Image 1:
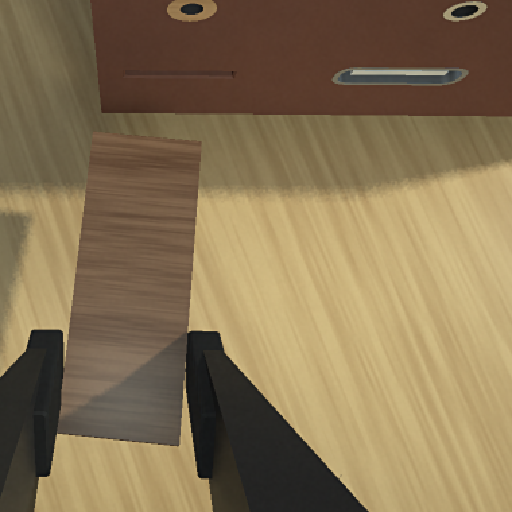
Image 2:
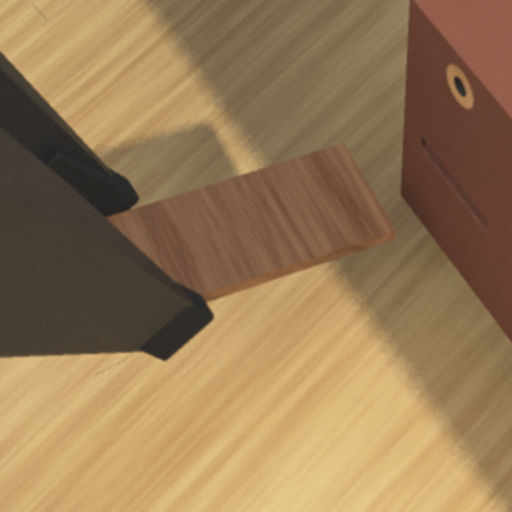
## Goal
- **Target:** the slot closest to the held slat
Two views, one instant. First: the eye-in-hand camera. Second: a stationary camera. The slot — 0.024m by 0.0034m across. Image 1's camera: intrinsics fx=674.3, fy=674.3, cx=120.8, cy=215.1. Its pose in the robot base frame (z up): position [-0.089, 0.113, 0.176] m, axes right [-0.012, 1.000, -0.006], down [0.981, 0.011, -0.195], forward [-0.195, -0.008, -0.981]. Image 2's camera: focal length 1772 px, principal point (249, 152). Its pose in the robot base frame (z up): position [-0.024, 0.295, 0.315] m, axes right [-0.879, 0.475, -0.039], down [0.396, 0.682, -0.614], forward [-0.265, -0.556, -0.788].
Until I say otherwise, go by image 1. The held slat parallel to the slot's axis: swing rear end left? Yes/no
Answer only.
No
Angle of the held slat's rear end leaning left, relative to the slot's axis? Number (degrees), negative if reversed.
+4.9
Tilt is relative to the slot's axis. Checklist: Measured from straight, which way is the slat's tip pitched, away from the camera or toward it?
The tip is pitched 4.7° away from the camera.
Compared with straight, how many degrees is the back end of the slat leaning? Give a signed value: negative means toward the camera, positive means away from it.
-4.7°
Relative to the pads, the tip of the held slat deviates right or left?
Right
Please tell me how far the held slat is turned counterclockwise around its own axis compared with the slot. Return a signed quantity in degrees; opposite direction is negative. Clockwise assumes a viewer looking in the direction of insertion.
0.0
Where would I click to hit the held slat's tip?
(147, 138)
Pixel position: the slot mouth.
(178, 74)
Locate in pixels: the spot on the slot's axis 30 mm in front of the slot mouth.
(179, 207)
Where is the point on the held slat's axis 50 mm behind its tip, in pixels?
(124, 372)
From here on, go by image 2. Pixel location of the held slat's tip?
(369, 190)
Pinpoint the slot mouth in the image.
(451, 182)
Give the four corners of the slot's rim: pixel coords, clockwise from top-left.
(420, 136), (486, 220), (484, 230), (419, 146)
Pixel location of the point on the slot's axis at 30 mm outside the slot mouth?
(319, 245)
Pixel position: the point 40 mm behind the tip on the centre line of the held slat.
(180, 251)
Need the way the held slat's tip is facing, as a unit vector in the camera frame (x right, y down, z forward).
[0.92, -0.29, 0.28]
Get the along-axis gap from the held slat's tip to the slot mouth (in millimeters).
14.7 mm
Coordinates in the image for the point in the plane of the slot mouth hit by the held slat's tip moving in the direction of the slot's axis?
(432, 160)
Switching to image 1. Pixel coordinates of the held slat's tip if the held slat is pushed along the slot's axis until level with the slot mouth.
(147, 75)
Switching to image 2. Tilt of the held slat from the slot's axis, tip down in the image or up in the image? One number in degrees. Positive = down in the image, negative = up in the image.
+6.7
